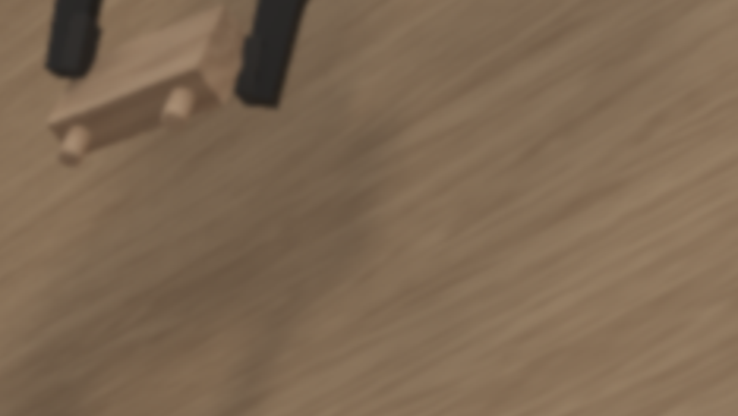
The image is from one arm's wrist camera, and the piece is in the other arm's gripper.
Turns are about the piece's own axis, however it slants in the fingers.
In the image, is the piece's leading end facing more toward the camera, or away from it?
toward
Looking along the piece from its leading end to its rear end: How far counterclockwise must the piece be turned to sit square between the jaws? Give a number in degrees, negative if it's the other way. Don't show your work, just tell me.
-30
